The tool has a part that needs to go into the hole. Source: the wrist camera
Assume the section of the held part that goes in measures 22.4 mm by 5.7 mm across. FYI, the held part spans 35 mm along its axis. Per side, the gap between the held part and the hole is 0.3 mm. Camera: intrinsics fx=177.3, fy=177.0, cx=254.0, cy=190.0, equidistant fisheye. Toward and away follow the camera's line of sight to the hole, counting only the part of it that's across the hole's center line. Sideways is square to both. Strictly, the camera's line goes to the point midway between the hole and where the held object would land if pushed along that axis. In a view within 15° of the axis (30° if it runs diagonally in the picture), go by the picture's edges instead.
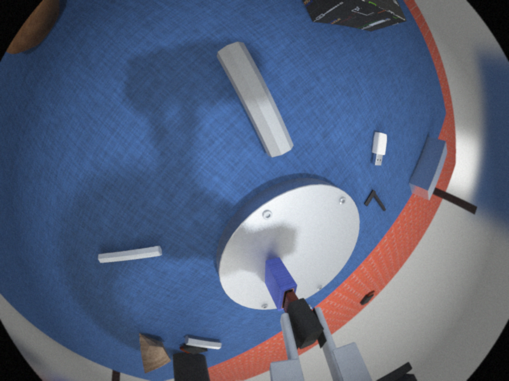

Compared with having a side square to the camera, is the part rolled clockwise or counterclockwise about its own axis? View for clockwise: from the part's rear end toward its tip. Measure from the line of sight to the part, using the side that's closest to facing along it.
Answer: clockwise
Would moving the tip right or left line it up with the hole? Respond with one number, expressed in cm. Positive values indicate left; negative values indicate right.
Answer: 0.00
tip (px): (288, 300)
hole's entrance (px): (287, 299)
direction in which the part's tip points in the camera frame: [-0.29, -0.33, 0.90]
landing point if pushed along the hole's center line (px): (287, 299)
